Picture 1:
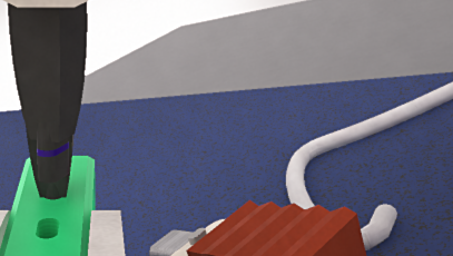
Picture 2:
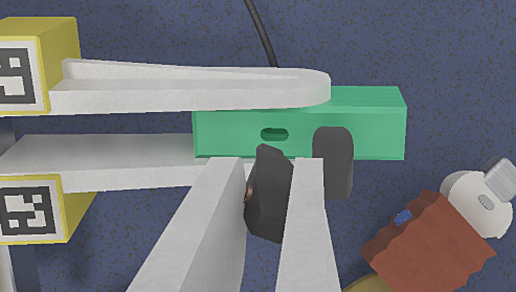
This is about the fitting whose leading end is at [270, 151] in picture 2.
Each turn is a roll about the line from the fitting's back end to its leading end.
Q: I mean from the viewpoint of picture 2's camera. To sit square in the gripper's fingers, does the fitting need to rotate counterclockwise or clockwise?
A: Counterclockwise
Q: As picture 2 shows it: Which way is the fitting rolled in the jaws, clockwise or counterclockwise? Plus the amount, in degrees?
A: Clockwise, 23°
